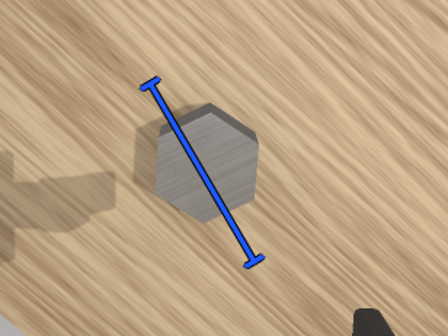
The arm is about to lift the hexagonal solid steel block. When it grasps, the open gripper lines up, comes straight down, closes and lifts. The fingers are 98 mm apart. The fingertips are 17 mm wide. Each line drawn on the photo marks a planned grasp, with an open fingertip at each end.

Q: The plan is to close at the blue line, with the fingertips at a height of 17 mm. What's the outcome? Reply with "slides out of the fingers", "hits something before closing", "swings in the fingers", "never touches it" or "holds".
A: holds
